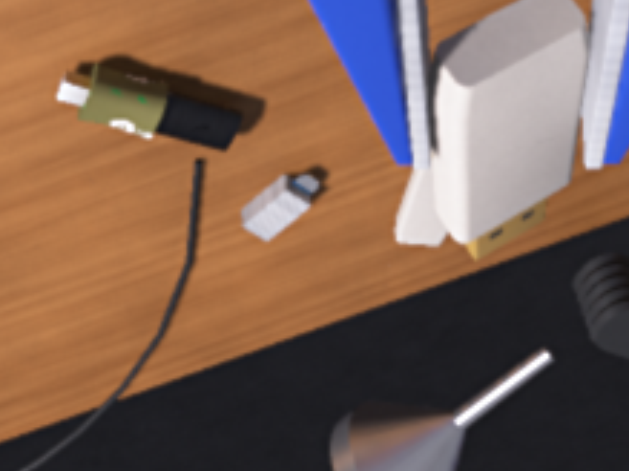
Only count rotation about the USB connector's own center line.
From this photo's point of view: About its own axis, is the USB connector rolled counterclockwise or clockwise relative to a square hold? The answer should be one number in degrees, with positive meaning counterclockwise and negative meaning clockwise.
31.8
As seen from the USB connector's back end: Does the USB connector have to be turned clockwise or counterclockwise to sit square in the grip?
clockwise
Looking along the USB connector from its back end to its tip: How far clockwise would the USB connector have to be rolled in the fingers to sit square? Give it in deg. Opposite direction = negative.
31.8
